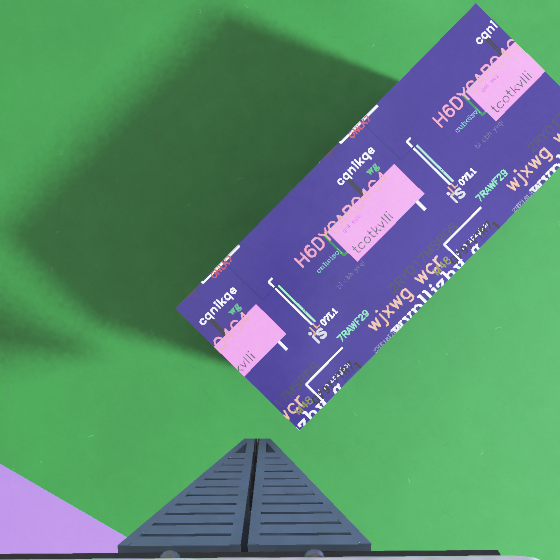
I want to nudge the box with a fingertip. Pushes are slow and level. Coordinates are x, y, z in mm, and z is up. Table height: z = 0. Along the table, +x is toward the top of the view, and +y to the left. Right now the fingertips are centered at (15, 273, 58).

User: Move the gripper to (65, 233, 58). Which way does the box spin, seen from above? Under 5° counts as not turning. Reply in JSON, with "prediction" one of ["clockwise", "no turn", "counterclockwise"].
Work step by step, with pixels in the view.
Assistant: The push goes from (257, 444) to (362, 315).
In the view, it goes mostly up.
The center of mass is at (368, 228). Projected to the push's height, it's at (381, 220).
The push's line passes right of the center of mass.
Pushing up, right of the center of mass, turns it counterclockwise.
Answer: {"prediction": "counterclockwise"}
